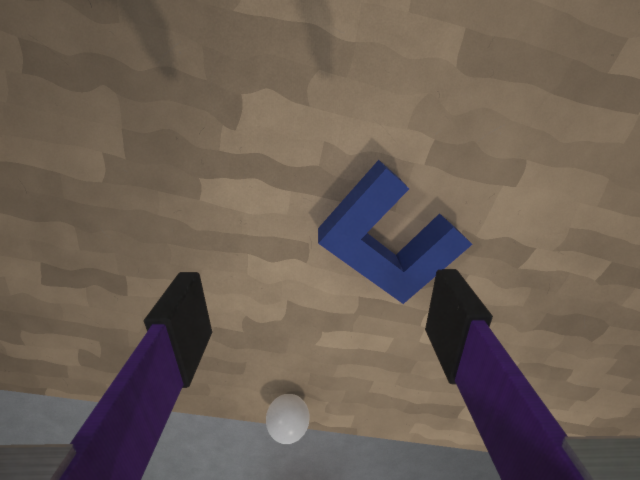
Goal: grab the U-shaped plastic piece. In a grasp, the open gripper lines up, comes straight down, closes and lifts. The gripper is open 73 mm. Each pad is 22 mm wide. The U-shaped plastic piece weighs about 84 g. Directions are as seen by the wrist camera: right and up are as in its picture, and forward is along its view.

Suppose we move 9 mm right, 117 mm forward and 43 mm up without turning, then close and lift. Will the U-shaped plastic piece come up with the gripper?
No

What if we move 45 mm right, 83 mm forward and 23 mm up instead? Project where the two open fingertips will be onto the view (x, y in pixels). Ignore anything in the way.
(334, 236) and (455, 235)

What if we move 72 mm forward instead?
(254, 277) and (383, 275)
